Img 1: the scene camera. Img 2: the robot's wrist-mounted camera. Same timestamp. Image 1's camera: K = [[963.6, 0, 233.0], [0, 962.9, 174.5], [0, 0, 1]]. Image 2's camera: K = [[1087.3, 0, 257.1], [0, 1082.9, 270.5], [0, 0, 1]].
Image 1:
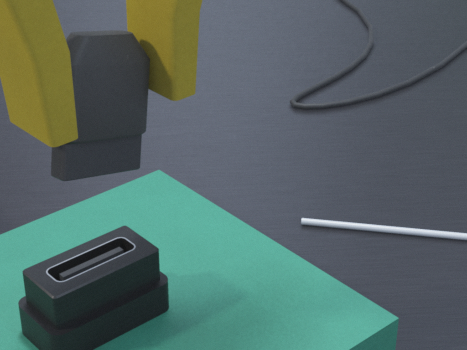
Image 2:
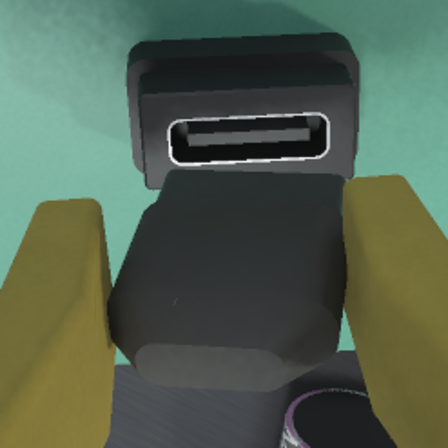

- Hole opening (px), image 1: [91, 258]
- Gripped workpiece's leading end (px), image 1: [96, 172]
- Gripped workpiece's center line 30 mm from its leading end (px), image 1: [101, 43]
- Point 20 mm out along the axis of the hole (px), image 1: [85, 190]
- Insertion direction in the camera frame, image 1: [0.00, 0.86, 0.50]
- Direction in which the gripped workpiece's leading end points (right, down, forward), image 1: [-0.08, 0.96, 0.28]
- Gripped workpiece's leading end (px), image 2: [256, 191]
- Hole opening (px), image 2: [249, 139]
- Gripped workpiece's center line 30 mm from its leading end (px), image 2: [214, 351]
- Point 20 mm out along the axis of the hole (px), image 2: [259, 198]
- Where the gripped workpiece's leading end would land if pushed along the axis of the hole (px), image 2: [242, 113]
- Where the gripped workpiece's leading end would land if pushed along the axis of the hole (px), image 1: [103, 265]
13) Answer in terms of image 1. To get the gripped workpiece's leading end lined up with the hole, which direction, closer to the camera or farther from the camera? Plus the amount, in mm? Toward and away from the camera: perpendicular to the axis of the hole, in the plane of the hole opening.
Farther, 3.1 mm
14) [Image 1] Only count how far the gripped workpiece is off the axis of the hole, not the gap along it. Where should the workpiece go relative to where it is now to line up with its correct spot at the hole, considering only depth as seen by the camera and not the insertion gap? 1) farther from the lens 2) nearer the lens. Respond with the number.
1
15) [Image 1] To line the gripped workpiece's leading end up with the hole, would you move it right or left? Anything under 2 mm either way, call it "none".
Left
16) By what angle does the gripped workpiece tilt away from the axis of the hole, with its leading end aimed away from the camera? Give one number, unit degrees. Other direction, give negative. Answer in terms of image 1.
-13
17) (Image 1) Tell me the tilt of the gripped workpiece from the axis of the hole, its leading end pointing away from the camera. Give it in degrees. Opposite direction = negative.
-13
